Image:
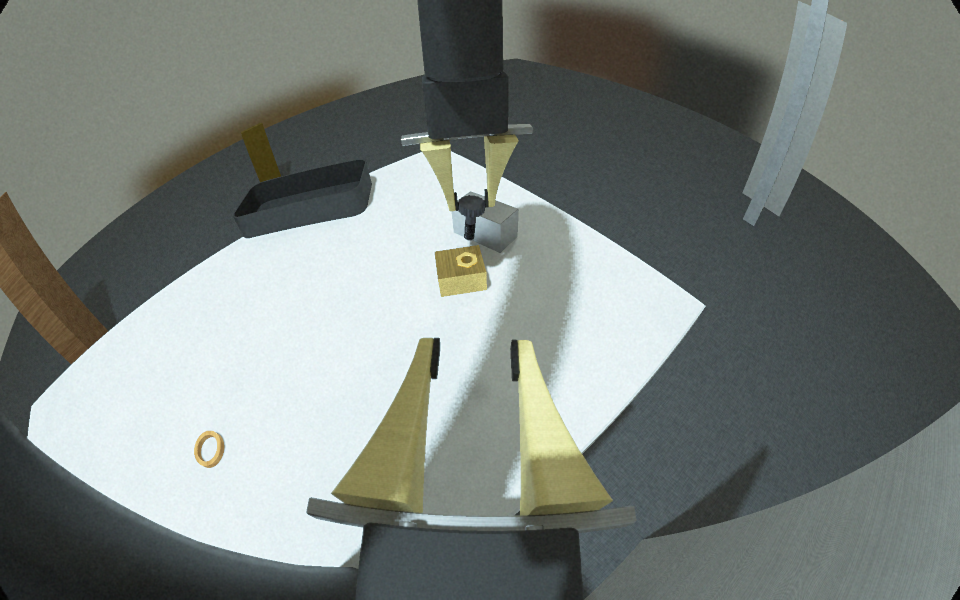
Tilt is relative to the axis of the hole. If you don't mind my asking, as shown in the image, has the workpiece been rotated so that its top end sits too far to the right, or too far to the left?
Its top end sits 7° too far to the right.
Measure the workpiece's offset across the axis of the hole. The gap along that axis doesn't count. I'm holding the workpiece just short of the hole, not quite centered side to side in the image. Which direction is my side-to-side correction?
Leftward.
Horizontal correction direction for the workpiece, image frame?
left
